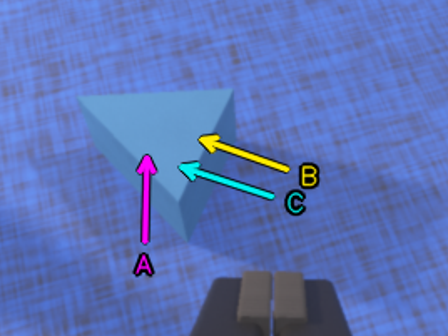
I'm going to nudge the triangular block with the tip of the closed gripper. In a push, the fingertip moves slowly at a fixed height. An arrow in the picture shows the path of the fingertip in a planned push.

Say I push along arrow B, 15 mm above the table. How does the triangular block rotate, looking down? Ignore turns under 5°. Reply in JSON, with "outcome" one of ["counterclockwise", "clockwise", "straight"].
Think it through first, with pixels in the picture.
The push goes from [286, 169] to [202, 139].
In the picture, it goes mostly left.
The center of mass is at [168, 152]. Projected to the push's height, it's at [169, 160].
The push's line passes above the center of mass.
Pushing left, above the center of mass, turns it counterclockwise.
Answer: {"outcome": "counterclockwise"}
